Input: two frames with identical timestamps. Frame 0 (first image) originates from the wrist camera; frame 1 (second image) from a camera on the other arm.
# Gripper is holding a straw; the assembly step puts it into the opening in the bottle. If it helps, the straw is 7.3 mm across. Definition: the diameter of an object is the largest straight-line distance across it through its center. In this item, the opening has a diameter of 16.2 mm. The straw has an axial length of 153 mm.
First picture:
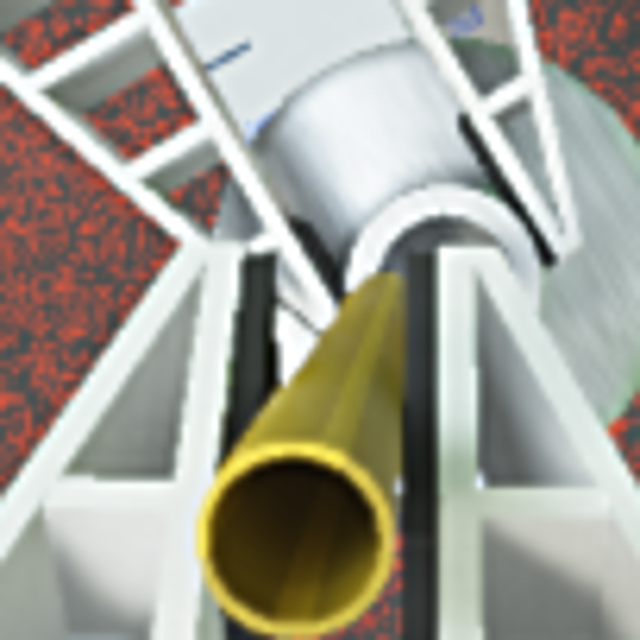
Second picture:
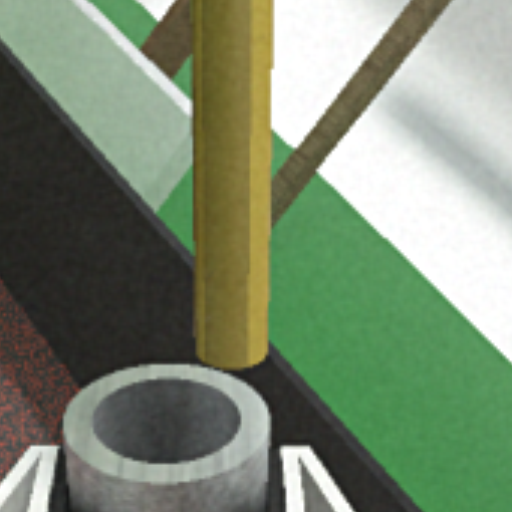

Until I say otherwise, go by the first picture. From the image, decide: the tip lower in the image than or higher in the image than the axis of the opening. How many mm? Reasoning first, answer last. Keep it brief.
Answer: Tip at [382, 303], opening at [444, 283]
Gap along the axis ≈ 10.1 mm
Pushed straight in, it lands at [384, 297]
Its miss has a component of 15.0 px toward the bottom of the picture
Scale that way ≈ 8.6 px/mm
Offset = 15.0 / 8.6 = 1.7 mm
Answer: 1.7 mm lower
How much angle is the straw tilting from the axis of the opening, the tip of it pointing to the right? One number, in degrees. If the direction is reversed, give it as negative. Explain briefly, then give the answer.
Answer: Tip at [382, 303]
50 mm back along its center line: [370, 336]
If it were straight, that would be at [369, 341]
The difference has a component of 0.9 px to the right
At about 11.53 px/mm, that's 0.9 / 11.53 = 0.1 mm
Its back end leans asin(0.1 / 50) = 0° that way
Answer: 0
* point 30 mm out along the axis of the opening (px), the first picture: [447, 299]
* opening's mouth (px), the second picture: [166, 418]
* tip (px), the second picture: [231, 349]
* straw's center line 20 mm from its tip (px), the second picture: [232, 162]
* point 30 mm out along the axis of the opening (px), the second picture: [159, 154]
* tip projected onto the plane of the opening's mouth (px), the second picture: [230, 430]
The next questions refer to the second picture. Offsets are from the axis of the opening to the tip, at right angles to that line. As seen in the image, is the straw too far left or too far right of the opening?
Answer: Too far right
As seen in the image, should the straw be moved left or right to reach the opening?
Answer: Left
